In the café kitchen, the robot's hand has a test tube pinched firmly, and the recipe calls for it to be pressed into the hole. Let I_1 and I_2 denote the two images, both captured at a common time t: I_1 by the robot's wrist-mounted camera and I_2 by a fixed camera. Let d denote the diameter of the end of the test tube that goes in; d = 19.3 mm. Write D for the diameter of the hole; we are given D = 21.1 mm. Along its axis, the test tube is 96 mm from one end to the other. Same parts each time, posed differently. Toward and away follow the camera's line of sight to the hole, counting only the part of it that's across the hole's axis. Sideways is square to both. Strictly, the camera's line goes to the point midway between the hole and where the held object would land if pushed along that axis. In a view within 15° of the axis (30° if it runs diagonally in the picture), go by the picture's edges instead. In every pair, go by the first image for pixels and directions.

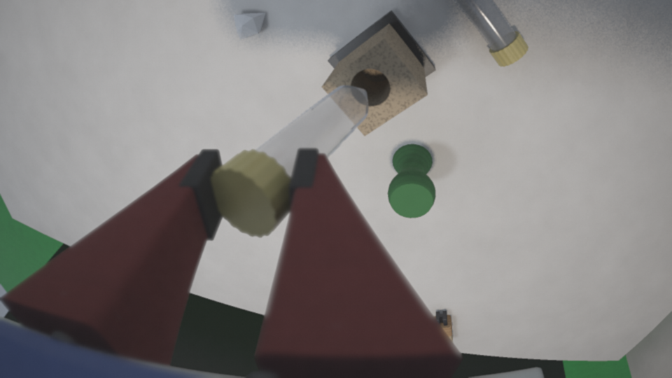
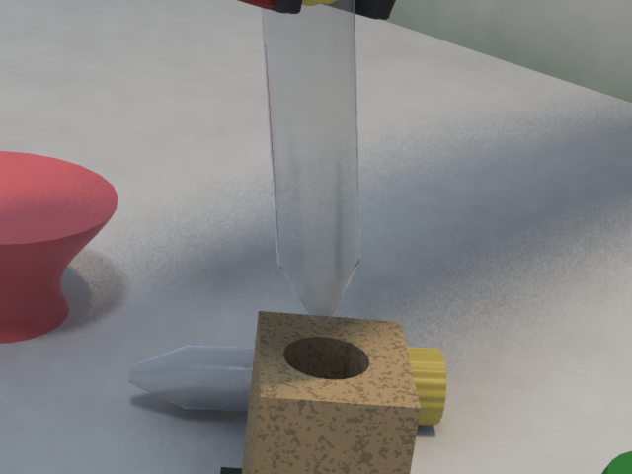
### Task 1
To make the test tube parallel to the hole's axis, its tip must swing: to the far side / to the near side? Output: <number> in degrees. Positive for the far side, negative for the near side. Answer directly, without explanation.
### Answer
4
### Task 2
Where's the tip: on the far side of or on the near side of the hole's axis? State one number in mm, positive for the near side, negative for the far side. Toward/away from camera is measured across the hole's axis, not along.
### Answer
0
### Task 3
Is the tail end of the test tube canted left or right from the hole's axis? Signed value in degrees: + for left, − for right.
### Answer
13
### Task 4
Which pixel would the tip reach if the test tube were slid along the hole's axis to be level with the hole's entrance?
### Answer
(364, 85)
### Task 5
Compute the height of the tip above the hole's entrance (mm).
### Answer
12

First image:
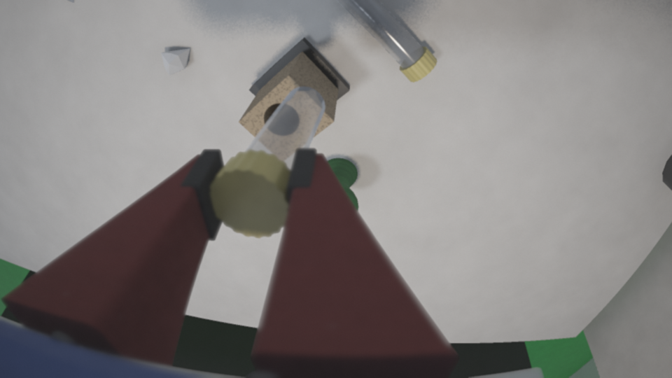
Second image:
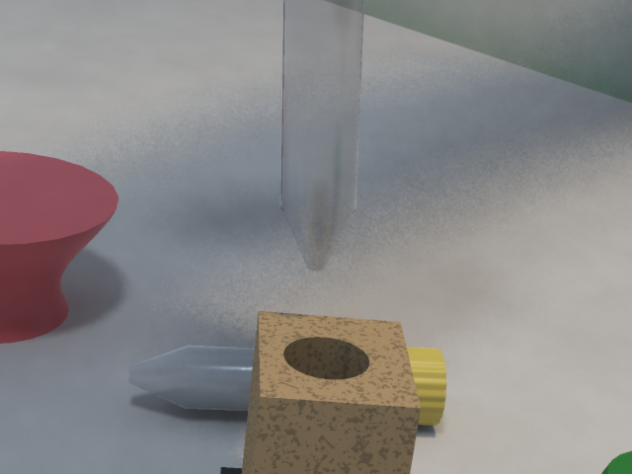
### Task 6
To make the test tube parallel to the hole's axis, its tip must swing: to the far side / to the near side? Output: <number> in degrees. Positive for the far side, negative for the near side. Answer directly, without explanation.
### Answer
-1
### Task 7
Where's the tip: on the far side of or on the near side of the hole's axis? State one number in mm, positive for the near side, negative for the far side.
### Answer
26
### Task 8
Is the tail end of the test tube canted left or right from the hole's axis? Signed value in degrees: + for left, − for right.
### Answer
5
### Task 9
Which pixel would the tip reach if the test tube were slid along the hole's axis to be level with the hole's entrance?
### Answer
(314, 86)
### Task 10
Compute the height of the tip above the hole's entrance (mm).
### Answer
11

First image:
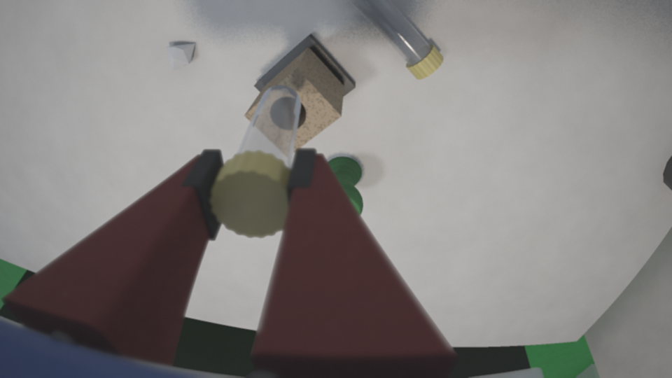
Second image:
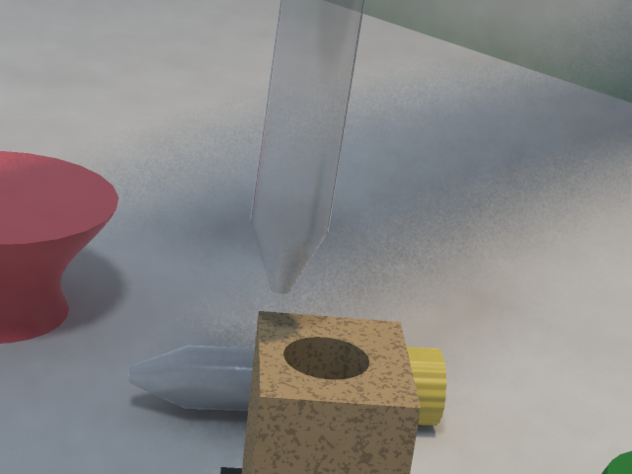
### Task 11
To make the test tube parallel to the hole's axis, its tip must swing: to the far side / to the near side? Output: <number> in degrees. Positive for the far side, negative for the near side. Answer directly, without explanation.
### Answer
-3
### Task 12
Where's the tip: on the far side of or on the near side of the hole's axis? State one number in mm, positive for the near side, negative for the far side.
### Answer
16
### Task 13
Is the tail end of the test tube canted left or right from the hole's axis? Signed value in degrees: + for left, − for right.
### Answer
-4
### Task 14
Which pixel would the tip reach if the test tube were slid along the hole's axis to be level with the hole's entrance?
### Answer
(288, 85)
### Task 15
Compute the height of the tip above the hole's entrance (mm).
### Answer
11
